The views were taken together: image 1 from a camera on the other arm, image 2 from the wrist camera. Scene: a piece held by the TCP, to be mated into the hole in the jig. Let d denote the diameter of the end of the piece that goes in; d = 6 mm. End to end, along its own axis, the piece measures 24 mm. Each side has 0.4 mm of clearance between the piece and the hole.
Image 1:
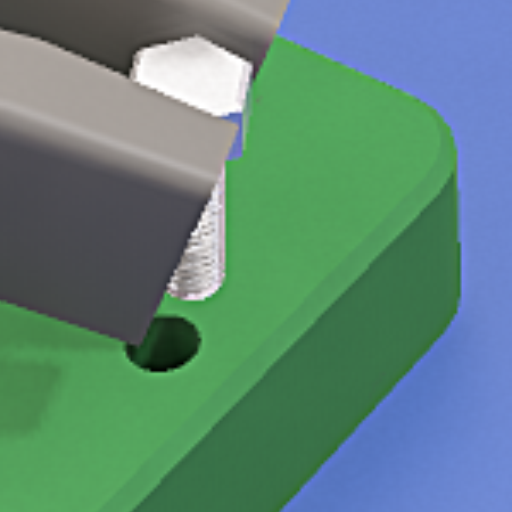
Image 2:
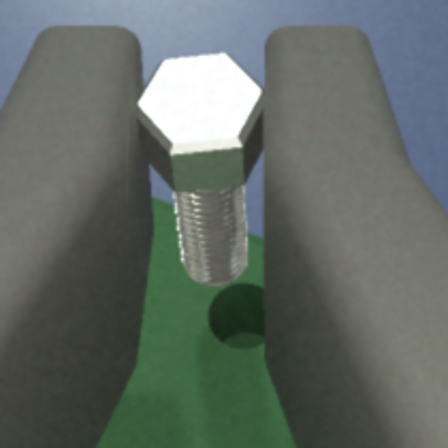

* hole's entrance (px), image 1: (162, 343)
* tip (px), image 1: (190, 277)
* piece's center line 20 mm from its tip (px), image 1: (189, 108)
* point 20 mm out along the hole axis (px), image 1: (132, 181)
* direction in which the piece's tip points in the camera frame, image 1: [-0.06, 0.63, 0.77]
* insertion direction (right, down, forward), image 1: [0.05, 0.64, 0.76]
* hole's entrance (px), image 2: (243, 315)
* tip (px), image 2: (215, 260)
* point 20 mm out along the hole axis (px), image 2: (238, 218)
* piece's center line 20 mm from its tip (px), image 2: (202, 126)
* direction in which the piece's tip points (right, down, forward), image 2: [0.01, 0.59, 0.81]
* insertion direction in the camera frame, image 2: [0.00, 0.50, 0.87]
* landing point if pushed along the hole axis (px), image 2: (218, 289)
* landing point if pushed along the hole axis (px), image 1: (199, 327)
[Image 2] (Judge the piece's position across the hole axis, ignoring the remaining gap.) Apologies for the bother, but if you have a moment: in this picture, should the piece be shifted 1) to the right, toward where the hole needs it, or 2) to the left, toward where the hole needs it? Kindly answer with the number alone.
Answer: 1
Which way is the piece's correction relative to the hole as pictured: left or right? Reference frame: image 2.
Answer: Right
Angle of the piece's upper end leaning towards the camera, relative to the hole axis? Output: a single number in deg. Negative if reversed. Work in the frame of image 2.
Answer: -6
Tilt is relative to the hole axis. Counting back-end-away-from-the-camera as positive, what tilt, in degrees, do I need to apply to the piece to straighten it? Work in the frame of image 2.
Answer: -6 degrees
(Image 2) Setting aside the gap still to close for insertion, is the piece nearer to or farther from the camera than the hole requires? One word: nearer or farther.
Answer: farther
